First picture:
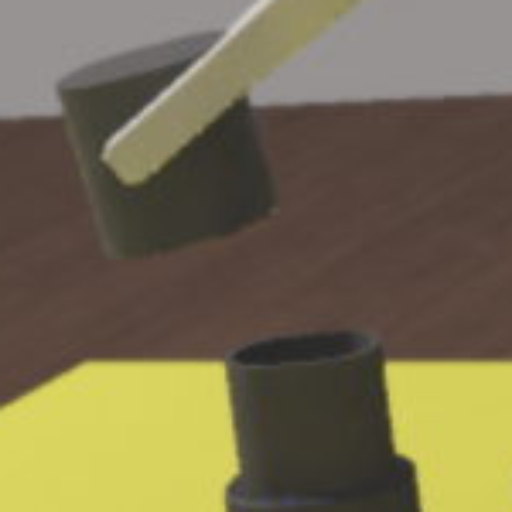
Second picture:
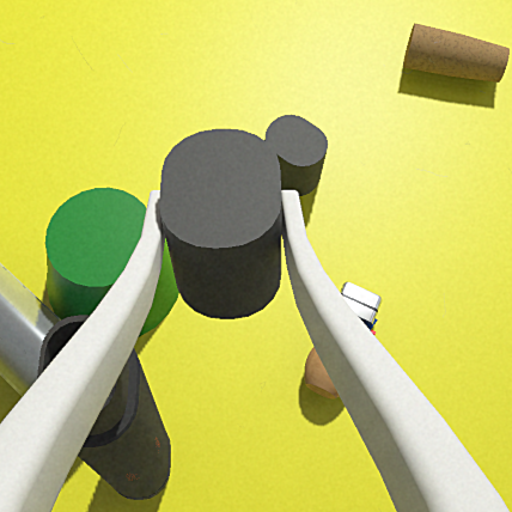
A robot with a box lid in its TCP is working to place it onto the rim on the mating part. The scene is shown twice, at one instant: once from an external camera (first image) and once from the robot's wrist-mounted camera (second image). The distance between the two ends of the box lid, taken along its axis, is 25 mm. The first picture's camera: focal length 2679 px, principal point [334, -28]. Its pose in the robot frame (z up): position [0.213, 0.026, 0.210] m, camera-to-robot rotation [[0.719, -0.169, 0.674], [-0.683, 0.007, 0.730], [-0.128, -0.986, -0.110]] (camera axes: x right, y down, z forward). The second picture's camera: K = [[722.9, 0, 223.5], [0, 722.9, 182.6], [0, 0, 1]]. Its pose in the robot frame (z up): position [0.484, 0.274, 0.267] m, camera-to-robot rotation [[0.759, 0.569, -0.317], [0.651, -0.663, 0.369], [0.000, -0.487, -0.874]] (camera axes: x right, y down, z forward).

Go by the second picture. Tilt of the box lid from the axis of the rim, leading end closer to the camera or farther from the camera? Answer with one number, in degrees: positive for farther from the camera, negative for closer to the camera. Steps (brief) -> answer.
If it were straight, the box lid would be seen about 23° from end-on
It's seen about 31° from end-on
Its top leans 31 - 23 = 8° farther from the camera, so its leading end points closer to the camera
=> -8
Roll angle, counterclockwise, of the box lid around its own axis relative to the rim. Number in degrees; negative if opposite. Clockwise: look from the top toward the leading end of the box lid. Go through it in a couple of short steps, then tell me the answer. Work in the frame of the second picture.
Across its leading end, its midline runs from [176, 263] to [280, 260]
Matched to the rim, that would run from [176, 263] to [280, 260]
So it's rolled about 0°
=> 0
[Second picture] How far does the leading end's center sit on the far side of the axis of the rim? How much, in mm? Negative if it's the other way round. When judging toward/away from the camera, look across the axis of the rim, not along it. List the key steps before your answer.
The second picture: leading end at [228, 261], rim at [78, 365]
The first picture: leading end at [193, 227], rim at [302, 348]
Let g be the gap along the axis, d the offset away from the second picture's camera, and s the offset to the right in the second picture
s ≈ 33.7 mm
In the second picture it looks -0.3 mm out along the axis: 0.32 g + 0.89 d - 0.33 s = -0.3
In the first picture it looks 18.8 mm out along the axis: 0.97 g - 0.03 d + 0.24 s = 18.8
Solving: g = 11.3 mm, d = 8.1 mm
=> +8.1
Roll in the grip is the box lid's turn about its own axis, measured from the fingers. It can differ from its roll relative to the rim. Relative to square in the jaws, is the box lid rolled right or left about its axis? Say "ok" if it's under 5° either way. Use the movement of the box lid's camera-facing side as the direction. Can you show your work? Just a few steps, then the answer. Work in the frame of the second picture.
Across its leading end, its midline runs from [176, 263] to [280, 260]
Square in the fingers, that would run from [176, 263] to [280, 260]
So it's rolled about 0°
=> ok
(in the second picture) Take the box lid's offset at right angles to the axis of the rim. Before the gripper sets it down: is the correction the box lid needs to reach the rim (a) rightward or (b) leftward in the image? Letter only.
b
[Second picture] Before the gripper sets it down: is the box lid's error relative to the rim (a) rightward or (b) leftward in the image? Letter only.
a
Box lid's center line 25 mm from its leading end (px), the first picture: [143, 60]
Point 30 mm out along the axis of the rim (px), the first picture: [272, 122]
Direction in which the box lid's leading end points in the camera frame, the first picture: [0.27, 0.95, 0.15]
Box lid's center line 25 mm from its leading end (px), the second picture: [220, 185]
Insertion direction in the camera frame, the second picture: [0.00, 0.49, 0.87]
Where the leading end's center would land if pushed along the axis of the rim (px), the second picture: [228, 282]
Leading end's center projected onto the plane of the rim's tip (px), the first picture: [204, 305]
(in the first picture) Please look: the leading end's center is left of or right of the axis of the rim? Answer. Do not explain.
Left
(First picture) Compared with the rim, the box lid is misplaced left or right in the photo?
Left
